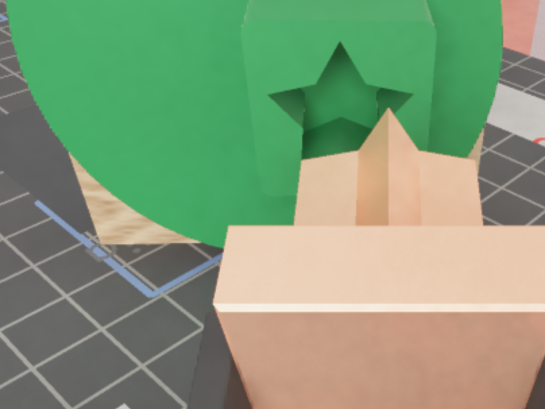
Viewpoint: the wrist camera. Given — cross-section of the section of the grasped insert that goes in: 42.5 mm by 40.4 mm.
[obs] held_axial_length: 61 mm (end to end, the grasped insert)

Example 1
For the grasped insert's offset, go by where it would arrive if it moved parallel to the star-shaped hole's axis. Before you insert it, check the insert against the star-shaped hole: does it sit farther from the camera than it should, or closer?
Closer
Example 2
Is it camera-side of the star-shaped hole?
Yes.
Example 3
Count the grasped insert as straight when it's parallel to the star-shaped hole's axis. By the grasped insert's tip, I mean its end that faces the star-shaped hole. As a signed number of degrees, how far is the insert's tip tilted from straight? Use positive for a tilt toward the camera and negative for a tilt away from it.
+10°
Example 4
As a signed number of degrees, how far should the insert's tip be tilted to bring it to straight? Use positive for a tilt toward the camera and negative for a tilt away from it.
-10°
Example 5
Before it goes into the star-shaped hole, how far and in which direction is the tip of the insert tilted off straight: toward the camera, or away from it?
10° toward the camera
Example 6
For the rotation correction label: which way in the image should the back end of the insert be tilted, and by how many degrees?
Right, 5°
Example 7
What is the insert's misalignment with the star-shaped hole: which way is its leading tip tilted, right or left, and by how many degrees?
Right, 5 degrees
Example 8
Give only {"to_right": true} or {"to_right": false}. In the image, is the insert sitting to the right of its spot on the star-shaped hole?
{"to_right": true}
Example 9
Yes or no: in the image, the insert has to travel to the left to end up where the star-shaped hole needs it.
Yes
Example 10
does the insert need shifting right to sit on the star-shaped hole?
no
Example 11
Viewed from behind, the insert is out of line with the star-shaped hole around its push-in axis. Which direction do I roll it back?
Clockwise
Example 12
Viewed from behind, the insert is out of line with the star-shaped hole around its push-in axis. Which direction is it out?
Counterclockwise
